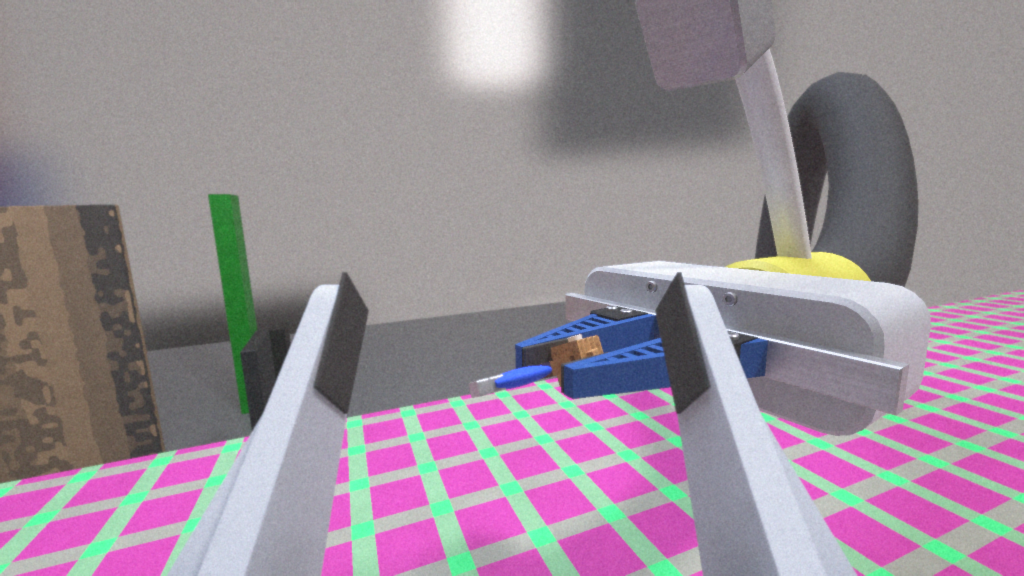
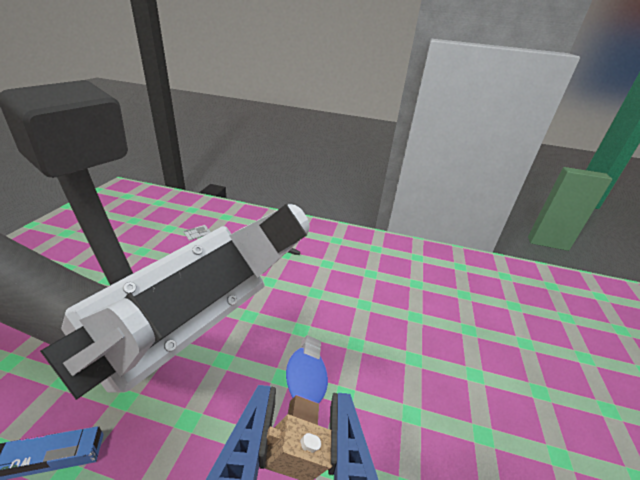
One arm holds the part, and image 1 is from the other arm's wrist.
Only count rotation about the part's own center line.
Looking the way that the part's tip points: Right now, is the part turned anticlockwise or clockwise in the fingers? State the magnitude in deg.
Clockwise, 24.5 deg
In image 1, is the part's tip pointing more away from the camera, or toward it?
Toward
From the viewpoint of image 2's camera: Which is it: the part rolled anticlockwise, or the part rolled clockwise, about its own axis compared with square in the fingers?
Clockwise
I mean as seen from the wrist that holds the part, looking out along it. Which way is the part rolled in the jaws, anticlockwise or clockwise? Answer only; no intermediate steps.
Clockwise
